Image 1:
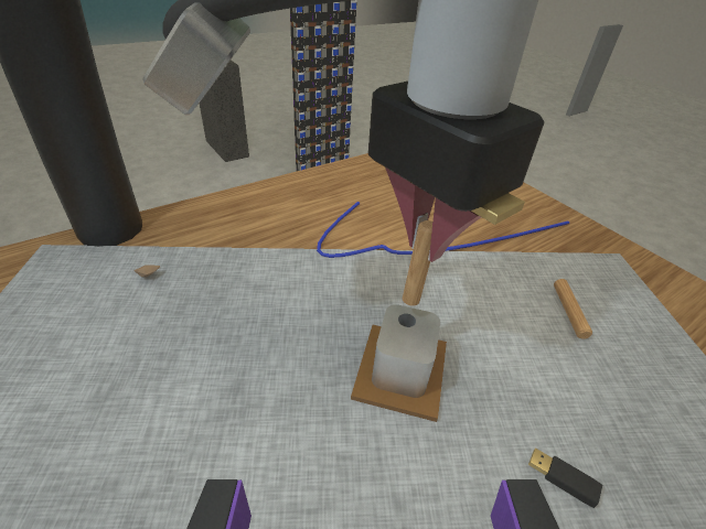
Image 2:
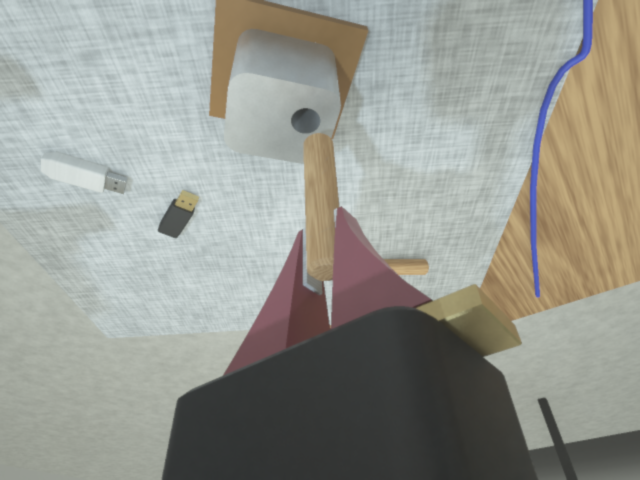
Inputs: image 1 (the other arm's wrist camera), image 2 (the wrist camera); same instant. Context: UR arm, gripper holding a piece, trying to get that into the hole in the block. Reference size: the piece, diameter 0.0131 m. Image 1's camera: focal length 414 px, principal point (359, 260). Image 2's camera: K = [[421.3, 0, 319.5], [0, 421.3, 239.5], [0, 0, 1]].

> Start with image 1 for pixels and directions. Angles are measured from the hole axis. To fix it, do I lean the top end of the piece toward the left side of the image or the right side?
Left side

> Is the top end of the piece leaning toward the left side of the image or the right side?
Right side

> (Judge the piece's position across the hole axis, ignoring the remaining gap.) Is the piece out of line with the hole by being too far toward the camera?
No

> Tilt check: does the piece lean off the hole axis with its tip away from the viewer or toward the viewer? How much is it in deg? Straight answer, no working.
toward, 1°

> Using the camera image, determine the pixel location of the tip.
(410, 301)

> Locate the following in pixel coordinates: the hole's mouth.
(407, 320)

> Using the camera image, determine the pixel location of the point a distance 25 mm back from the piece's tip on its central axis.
(416, 275)

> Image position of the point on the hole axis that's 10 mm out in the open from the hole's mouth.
(408, 311)

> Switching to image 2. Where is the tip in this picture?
(318, 143)

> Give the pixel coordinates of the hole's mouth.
(305, 121)

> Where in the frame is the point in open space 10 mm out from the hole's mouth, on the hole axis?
(306, 134)

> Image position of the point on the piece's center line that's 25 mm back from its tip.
(320, 182)

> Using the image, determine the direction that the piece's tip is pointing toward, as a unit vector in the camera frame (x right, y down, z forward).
[-0.04, -0.78, 0.63]

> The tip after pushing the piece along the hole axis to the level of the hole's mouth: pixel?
(317, 122)

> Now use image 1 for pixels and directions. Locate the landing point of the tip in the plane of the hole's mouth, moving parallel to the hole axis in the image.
(407, 315)

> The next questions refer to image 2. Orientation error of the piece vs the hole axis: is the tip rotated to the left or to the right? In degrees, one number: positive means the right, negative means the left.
0
